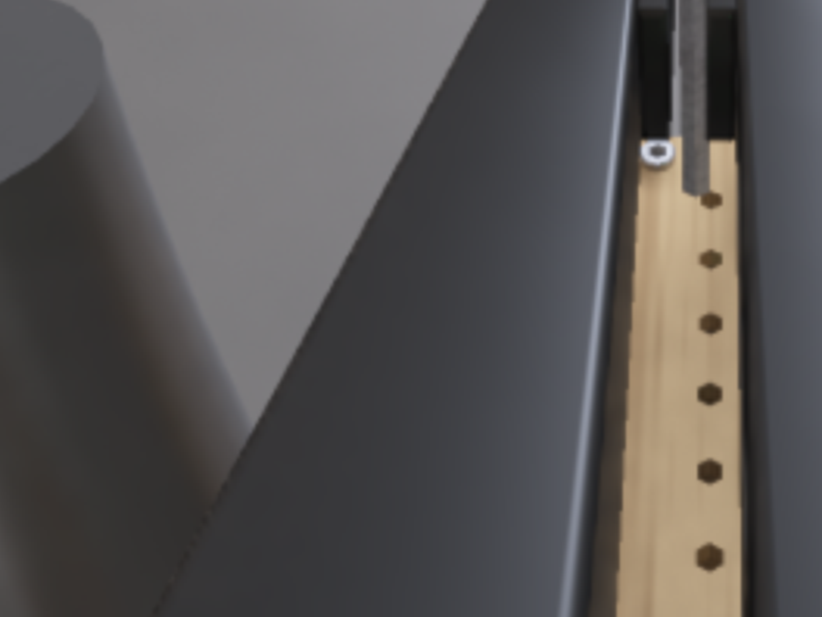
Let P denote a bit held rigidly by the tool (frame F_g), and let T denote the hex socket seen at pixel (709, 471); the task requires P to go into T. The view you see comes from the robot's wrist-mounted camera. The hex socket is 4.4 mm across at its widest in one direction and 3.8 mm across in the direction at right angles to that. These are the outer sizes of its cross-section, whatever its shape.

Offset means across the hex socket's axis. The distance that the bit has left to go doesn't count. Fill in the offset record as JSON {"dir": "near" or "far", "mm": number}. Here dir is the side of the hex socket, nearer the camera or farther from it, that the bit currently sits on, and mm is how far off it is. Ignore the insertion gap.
{"dir": "near", "mm": 6.8}
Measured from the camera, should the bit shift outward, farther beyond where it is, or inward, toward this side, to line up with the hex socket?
Outward
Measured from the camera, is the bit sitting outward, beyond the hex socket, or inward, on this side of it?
Inward
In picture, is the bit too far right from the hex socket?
No
